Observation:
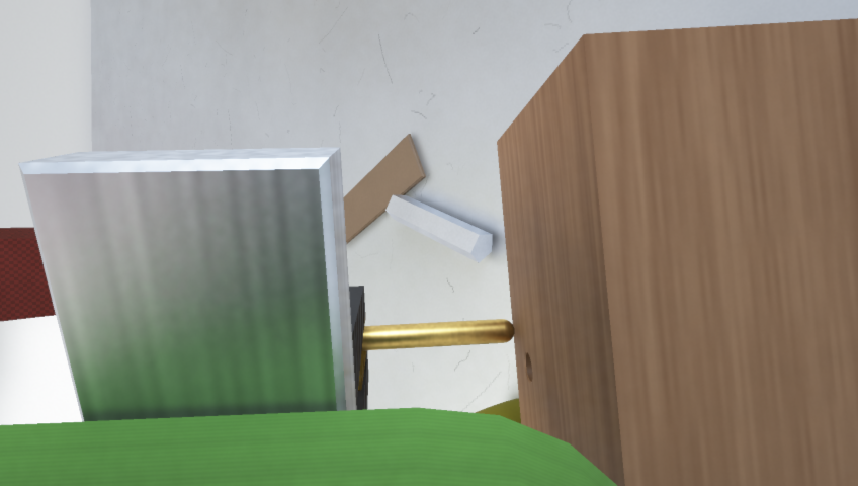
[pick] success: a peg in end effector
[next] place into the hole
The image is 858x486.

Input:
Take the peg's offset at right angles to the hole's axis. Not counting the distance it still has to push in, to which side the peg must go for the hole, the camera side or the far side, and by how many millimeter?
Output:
To the camera side, 8.3 mm.

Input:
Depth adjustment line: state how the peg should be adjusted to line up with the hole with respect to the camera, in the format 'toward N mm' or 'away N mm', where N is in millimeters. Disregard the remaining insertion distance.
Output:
toward 8.3 mm

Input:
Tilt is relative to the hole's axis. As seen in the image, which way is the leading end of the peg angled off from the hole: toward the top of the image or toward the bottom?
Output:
bottom

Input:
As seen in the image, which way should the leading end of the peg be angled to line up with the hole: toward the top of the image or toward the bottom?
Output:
top

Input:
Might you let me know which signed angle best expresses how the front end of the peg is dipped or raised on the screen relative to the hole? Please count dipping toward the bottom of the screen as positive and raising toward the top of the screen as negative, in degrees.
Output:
+2°

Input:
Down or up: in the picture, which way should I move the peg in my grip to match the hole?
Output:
down

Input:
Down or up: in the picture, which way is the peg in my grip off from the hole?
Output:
up
